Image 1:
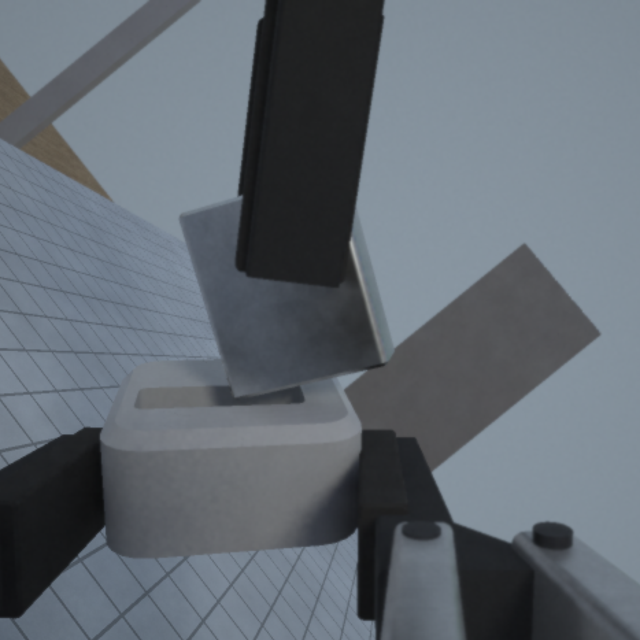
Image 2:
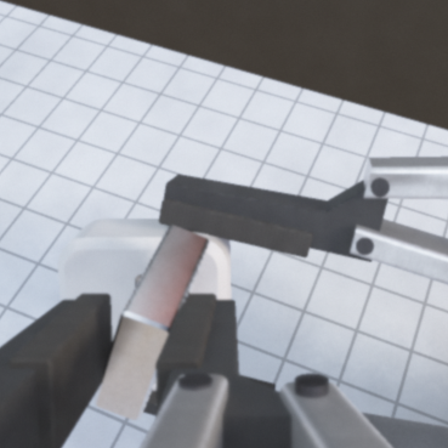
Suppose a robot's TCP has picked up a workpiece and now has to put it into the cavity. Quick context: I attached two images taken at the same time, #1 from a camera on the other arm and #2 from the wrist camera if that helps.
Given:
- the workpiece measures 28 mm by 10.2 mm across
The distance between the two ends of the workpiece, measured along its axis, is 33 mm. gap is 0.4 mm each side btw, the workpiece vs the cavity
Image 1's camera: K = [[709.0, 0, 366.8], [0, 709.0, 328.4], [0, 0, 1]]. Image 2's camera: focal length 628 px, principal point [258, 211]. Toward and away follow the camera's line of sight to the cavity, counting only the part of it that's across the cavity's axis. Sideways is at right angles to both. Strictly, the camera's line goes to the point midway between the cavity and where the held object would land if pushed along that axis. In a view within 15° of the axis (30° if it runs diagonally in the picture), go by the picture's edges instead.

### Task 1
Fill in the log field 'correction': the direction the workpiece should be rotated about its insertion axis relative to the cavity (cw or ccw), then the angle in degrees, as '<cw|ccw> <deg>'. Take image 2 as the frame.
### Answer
ccw 21

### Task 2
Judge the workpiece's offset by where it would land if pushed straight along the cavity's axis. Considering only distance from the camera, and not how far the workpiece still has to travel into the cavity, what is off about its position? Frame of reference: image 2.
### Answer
It is too close to the camera

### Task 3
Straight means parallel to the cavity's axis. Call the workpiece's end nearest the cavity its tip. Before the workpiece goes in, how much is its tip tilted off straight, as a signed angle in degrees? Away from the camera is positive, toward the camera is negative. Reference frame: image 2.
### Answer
-18°

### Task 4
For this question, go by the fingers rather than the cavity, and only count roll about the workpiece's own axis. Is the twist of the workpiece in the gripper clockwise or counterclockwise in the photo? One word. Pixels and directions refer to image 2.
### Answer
clockwise

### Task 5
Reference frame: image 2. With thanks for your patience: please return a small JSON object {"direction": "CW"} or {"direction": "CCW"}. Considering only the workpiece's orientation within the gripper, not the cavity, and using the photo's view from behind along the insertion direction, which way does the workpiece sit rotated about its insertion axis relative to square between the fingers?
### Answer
{"direction": "CW"}

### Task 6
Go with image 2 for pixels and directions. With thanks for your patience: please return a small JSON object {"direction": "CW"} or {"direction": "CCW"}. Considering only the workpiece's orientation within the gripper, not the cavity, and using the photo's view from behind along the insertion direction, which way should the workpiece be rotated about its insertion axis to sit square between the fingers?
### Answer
{"direction": "CCW"}

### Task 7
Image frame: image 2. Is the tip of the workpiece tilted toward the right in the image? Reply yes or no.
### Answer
yes
